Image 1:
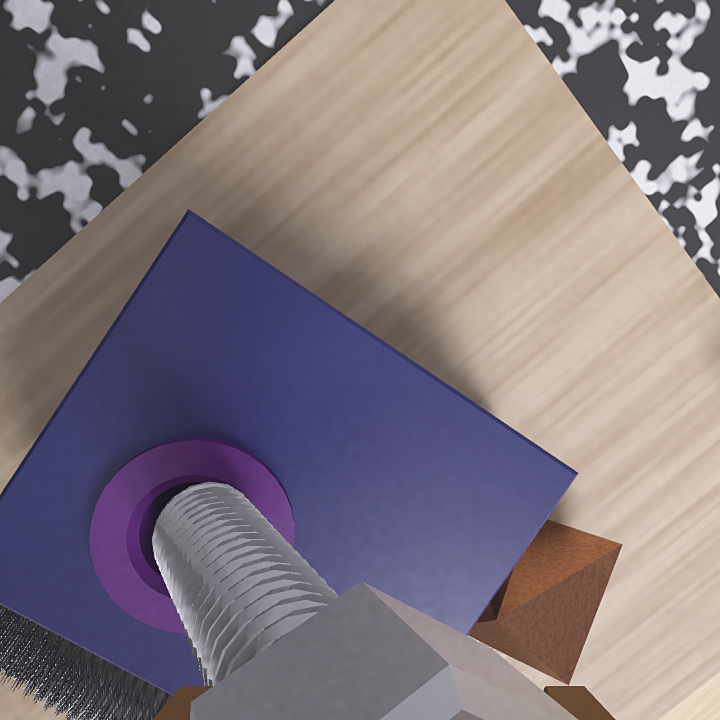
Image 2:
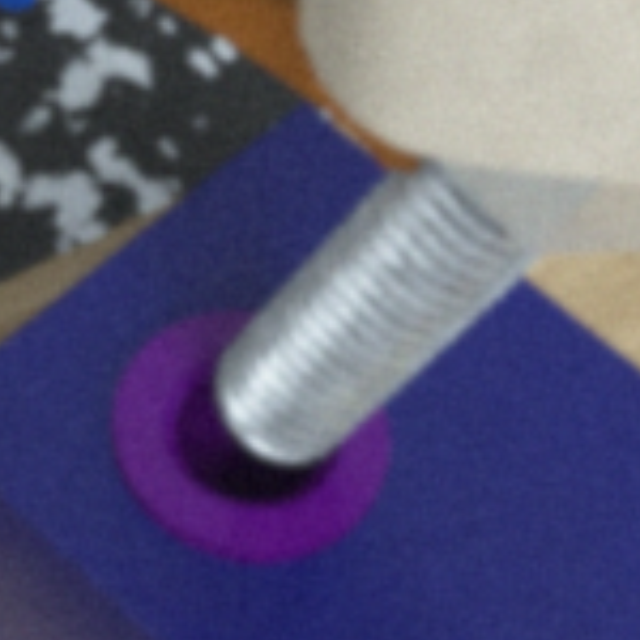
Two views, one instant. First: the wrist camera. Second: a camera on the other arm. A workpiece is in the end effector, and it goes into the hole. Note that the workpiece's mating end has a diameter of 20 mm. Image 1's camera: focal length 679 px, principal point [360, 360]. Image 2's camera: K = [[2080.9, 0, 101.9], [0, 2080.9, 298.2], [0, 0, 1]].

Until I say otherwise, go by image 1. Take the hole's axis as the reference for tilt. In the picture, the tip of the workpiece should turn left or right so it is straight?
right
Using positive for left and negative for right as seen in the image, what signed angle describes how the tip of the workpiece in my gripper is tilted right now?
15.8°
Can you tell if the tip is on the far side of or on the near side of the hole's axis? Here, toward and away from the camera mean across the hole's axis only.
Near side
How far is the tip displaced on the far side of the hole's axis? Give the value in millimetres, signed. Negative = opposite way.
-3
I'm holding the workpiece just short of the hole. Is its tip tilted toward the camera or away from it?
Away from the camera.
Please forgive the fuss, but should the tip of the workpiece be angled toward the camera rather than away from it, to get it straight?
Yes
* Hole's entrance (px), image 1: [194, 538]
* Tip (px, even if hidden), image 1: [205, 532]
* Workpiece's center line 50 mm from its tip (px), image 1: [290, 666]
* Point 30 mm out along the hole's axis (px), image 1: [172, 614]
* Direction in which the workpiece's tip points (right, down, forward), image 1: [-0.41, -0.09, 0.91]
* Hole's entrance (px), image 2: [251, 427]
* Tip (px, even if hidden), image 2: [277, 400]
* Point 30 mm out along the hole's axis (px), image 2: [288, 310]
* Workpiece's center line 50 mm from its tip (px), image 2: [463, 215]
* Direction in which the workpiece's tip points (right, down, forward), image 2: [-0.38, 0.48, 0.79]
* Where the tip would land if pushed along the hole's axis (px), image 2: [272, 414]
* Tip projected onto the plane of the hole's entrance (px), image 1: [207, 524]
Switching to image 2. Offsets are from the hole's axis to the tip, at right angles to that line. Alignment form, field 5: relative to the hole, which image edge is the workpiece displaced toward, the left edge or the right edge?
Right edge
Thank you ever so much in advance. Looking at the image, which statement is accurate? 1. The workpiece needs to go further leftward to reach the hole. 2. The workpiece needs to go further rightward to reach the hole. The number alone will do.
1
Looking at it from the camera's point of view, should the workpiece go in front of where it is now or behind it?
front
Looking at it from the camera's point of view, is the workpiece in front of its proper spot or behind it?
behind
